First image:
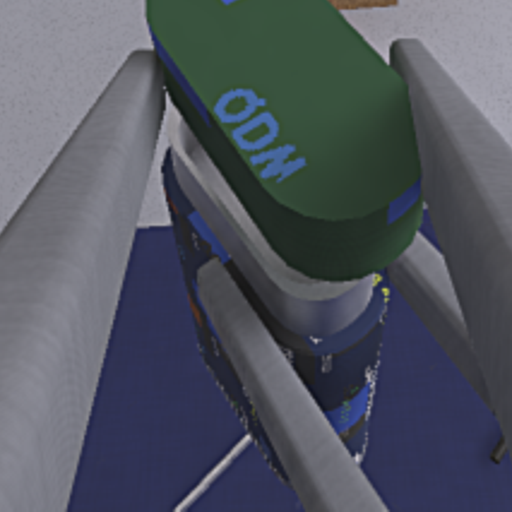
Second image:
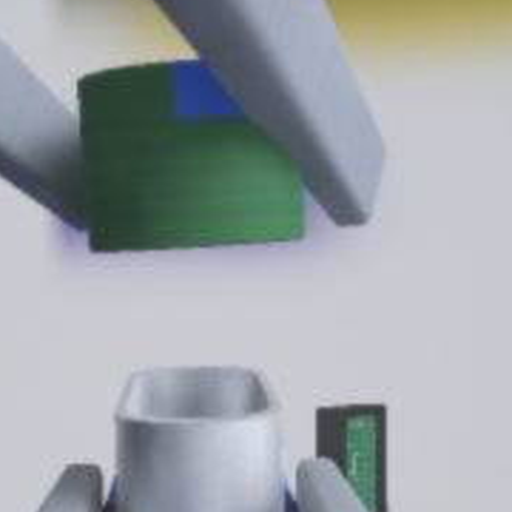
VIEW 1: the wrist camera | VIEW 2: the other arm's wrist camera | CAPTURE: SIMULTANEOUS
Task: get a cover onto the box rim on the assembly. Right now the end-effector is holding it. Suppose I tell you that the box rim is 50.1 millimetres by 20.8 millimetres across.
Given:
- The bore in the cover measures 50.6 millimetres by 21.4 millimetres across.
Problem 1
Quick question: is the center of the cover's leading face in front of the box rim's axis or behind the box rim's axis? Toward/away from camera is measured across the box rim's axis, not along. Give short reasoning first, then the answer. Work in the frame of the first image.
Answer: The first image: leading end at (284, 130), box rim at (266, 177)
The second image: leading end at (202, 244), box rim at (197, 389)
Let g be the gap along the axis, d the offset away from the first image's camera, and s the offset to the right in the first image
s ≈ 3.5 mm
In the first image it looks 7.3 mm out along the axis: 0.5 g + 0.86 d - 0.02 s = 7.3
In the second image it looks 19.2 mm out along the axis: 0.99 g + 0.13 d - 0.09 s = 19.2
Solving: g = 20.1 mm, d = -3.1 mm
=> In front
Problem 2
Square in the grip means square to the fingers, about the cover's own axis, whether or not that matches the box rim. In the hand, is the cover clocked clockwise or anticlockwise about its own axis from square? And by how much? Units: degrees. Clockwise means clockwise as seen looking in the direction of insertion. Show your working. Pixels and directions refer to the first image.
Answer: Across its leading end, its midline runs from (217, 170) to (347, 92)
Square in the fingers, that would run from (207, 135) to (361, 125)
So it's rolled about 31° anticlockwise
=> Anticlockwise, 31°
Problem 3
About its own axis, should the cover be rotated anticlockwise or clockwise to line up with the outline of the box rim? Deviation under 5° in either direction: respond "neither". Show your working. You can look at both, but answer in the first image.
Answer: Across its leading end, its midline runs from (217, 170) to (347, 92)
Matched to the box rim, that would run from (220, 173) to (344, 89)
So it's rolled about 3° clockwise
=> neither
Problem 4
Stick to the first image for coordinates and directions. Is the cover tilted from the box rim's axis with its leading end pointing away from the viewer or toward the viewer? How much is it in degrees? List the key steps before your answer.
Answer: If it were straight, the cover would be seen about 33° from end-on
It's seen about 32° from end-on
Its back end leans 33 - 32 = 1° toward the viewer, so its leading end points away from the viewer
=> Away, 1°
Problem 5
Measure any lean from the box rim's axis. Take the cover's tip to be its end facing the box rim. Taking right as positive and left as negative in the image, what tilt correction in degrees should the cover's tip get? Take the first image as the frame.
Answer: -2°
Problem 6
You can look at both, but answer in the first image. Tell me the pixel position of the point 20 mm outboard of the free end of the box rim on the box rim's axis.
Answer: (262, 115)
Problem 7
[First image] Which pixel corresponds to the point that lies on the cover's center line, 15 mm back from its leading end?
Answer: (279, 77)
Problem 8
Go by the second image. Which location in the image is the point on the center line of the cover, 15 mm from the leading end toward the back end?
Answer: (195, 129)
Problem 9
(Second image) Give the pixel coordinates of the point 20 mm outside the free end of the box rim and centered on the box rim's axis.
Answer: (194, 245)
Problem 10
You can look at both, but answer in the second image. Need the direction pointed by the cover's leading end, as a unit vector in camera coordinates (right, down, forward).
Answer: [0.07, 0.99, 0.11]
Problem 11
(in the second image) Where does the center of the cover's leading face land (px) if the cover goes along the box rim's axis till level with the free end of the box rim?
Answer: (205, 394)
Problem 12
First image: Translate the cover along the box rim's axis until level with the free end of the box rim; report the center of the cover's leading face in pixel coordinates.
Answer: (286, 192)
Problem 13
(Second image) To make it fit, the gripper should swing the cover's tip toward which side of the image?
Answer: Left
